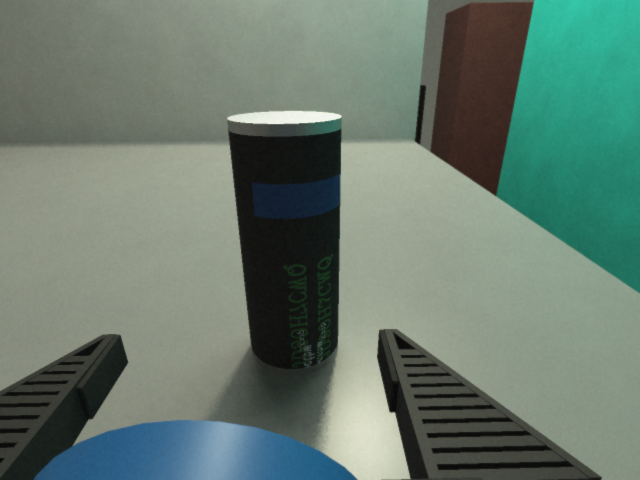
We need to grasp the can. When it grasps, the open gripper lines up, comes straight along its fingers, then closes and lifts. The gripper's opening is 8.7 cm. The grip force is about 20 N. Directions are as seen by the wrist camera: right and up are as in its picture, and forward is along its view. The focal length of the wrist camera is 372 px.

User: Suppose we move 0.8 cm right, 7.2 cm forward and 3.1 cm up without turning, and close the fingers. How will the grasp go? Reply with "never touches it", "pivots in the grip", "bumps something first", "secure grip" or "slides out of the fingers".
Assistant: secure grip
